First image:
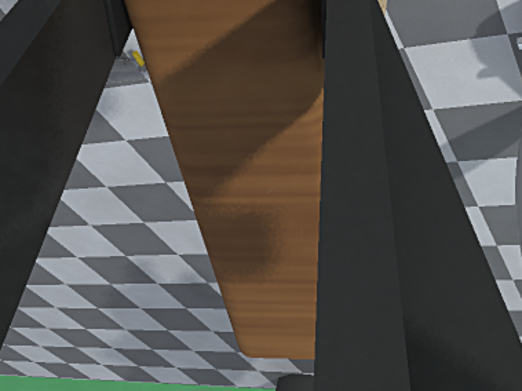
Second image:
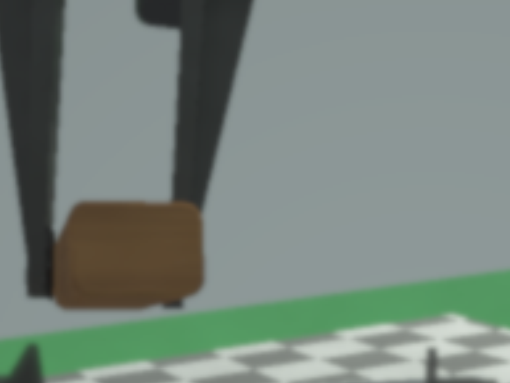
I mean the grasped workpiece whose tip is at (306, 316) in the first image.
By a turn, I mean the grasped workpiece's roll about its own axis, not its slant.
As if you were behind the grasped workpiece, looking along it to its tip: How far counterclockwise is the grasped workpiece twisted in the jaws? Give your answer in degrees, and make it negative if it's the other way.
-5

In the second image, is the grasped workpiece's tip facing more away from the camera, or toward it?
Toward

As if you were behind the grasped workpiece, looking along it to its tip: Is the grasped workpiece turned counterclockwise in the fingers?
No
